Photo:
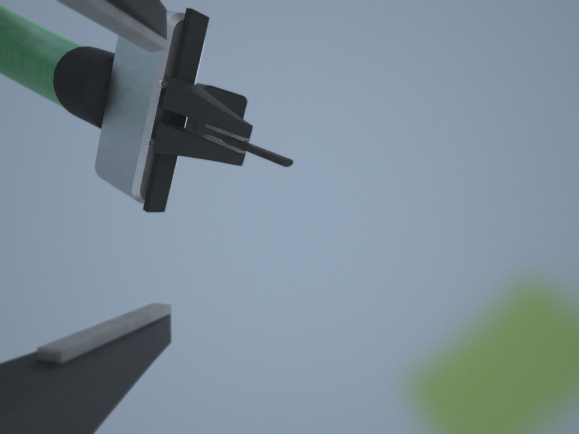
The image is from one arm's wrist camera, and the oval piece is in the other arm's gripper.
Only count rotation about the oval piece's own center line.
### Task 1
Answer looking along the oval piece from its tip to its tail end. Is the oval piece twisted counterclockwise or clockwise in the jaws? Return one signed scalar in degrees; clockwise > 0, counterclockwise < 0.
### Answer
-8
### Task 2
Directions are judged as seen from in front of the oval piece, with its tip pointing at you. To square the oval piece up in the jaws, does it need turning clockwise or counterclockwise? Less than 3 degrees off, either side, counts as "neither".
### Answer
Clockwise
